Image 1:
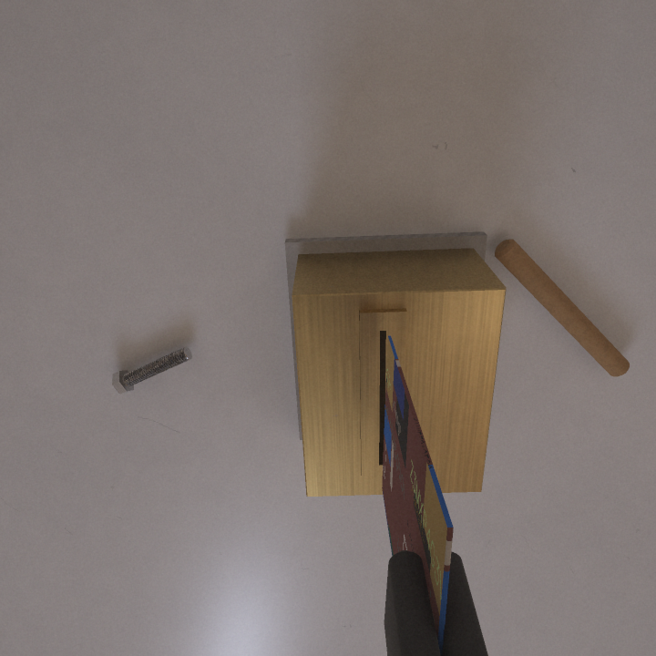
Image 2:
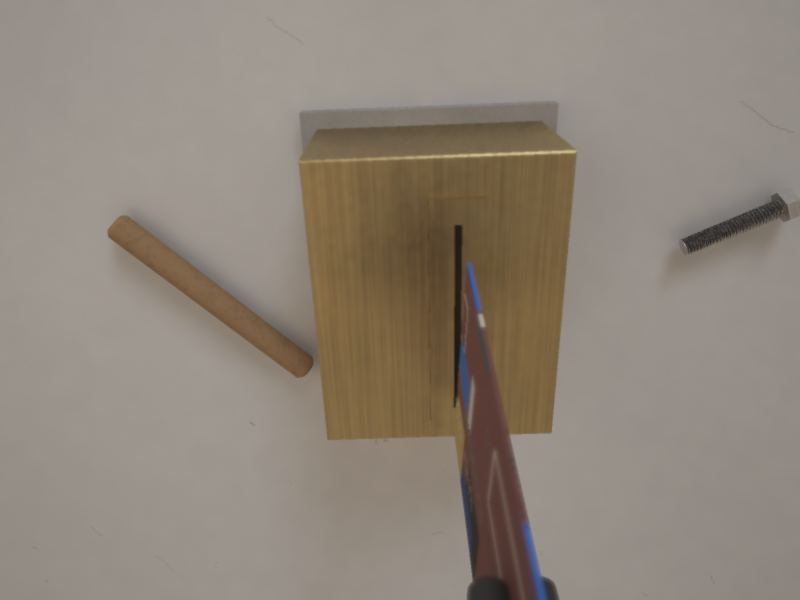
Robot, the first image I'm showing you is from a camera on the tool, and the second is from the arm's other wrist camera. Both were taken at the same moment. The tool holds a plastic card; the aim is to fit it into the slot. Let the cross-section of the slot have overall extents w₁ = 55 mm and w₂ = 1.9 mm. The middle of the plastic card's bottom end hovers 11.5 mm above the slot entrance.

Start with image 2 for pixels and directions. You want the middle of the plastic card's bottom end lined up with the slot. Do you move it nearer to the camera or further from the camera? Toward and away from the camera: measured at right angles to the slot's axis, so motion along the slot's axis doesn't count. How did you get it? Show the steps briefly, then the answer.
Image 2: tip at [461, 354], slot at [457, 322]
Image 1: tip at [386, 415], slot at [382, 402]
Let g be the gap along the axis, d the offset away from image 2's camera, and s the offset to the right in image 2
s ≈ -0.6 mm
In image 2 it looks 8.1 mm out along the axis: 0.48 g + 0.88 d = 8.1
In image 1 it looks 4.1 mm out along the axis: 0.57 g - 0.82 d + 0.02 s = 4.1
Solving: g = 11.5 mm, d = 3.0 mm
Answer: nearer

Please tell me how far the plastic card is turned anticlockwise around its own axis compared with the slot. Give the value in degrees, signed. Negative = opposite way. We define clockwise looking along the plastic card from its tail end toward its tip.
-2

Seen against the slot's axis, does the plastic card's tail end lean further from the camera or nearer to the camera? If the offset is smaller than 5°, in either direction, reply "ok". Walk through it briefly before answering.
If it were straight, the plastic card would be seen about 31° from end-on
It's seen about 39° from end-on
Its tail end leans 39 - 31 = 8° further from the camera, so its tip points nearer to the camera
Answer: further
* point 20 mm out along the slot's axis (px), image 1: [388, 440]
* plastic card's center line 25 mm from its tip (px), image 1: [395, 458]
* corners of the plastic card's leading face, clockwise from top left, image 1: [387, 339], [390, 339], [384, 484], [382, 484]
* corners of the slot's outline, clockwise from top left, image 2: [454, 226], [462, 226], [460, 406], [453, 406]
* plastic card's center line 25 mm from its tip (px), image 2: [473, 426]
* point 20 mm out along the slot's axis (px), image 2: [465, 362]
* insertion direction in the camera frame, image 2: [0.00, -0.44, 0.90]
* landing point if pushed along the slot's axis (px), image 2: [457, 332]
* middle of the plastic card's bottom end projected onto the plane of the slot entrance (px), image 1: [382, 395]
